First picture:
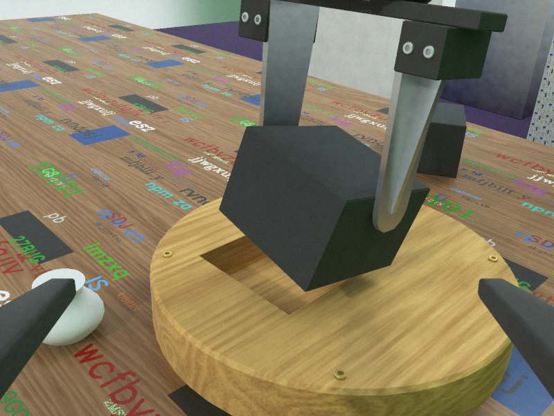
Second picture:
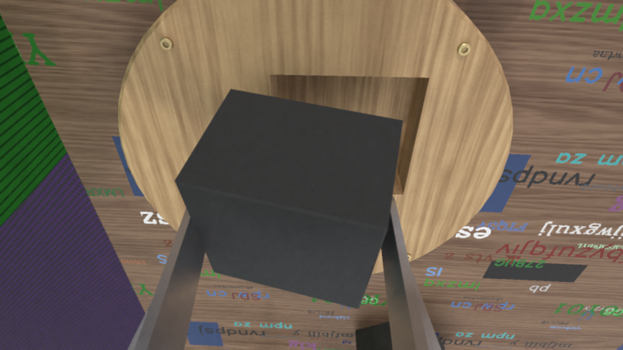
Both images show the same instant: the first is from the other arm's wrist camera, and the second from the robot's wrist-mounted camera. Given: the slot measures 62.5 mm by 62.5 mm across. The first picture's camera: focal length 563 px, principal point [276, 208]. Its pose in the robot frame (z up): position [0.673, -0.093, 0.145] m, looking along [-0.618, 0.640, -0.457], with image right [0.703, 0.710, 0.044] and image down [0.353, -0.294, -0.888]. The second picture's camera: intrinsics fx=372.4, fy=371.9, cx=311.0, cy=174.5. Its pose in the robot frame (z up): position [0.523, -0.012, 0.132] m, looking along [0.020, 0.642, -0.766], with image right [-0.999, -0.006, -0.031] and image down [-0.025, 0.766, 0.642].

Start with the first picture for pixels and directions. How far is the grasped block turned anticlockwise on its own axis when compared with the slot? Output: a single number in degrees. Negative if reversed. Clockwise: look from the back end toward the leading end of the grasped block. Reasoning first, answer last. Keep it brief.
Across its leading end, its midline runs from [266, 205] to [349, 277]
Matched to the slot, that would run from [264, 205] to [351, 277]
So it's rolled about 3° clockwise
Answer: -3
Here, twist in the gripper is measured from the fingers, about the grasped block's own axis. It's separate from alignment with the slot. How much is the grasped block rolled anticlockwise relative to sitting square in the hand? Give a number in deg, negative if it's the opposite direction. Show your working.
Across its leading end, its midline runs from [266, 205] to [349, 277]
Square in the fingers, that would run from [265, 205] to [350, 277]
So it's rolled about 1° clockwise
Answer: -1
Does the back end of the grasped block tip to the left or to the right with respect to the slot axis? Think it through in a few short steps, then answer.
Leading end at [305, 239]
30 mm back along its center line: [329, 183]
If it were straight, that would be at [310, 180]
The difference has a component of 19.3 px to the right
At about 2.28 px/mm, that's 19.3 / 2.28 = 8.5 mm
Its back end leans asin(8.5 / 30) = 16° that way, so its leading end points to the left
Answer: right
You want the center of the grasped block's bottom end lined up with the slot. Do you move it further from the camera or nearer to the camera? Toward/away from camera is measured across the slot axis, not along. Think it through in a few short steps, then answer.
The first picture: leading end at [305, 239], slot at [287, 259]
The second picture: leading end at [312, 160], slot at [344, 141]
Let g be the gap along the axis, d the offset away from the first picture's camera, and s the offset to the right in the first picture
s ≈ 7.8 mm
In the first picture it looks 9.8 mm out along the axis: 0.85 g + 0.53 d - 0.01 s = 9.8
In the second picture it looks -13.2 mm across the axis (right is positive): 0.57 d - 0.82 s = -13.2
Solving: g = 19.1 mm, d = -11.9 mm
Answer: further
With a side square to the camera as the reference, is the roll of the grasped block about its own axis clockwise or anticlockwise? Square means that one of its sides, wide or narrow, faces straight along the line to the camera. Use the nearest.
clockwise
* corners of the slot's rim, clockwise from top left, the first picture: [199, 255], [286, 217], [376, 262], [289, 314]
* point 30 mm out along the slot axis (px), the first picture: [291, 205]
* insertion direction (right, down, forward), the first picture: [-0.04, 0.89, 0.46]
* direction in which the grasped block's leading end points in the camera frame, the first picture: [-0.32, 0.83, 0.45]
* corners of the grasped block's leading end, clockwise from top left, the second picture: [233, 89], [400, 120], [373, 215], [250, 188]
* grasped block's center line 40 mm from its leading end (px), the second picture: [283, 247]
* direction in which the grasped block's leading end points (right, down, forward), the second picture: [0.24, -0.75, 0.61]
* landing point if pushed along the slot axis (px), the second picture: [313, 133]
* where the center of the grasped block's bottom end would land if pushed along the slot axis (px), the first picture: [302, 273]
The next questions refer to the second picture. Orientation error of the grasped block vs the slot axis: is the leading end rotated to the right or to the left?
right
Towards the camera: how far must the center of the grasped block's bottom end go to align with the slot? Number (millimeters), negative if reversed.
-4.4
